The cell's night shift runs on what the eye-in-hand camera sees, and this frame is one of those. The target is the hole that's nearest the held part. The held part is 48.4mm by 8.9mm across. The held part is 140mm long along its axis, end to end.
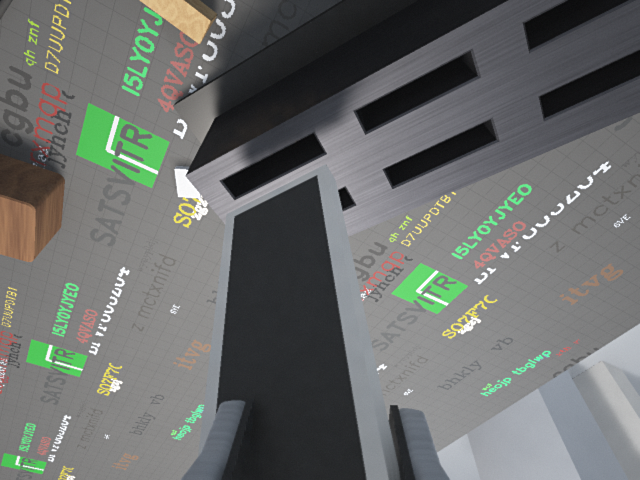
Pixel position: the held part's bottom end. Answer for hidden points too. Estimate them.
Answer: [280, 196]
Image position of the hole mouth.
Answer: [272, 167]
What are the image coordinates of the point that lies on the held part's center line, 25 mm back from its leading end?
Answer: [281, 235]
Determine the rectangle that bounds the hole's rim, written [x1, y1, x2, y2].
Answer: [221, 133, 324, 198]
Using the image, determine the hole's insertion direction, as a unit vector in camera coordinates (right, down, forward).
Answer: [0.00, -0.61, 0.79]
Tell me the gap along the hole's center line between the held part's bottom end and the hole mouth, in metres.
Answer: 0.0247
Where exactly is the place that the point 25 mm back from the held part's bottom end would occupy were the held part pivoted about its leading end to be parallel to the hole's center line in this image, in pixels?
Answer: [275, 231]
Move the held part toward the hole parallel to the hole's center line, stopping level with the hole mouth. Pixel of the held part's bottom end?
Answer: [283, 169]
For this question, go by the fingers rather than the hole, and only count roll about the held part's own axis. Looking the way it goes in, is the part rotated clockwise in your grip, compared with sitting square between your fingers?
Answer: No
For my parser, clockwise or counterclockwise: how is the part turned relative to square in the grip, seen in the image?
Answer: counterclockwise
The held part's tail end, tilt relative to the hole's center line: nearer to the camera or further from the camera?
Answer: Further
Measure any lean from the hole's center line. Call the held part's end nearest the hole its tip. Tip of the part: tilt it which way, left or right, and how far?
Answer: 6° to the right
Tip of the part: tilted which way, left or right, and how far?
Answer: 6° to the left
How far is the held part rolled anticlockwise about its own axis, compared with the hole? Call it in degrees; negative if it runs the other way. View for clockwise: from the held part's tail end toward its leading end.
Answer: -1
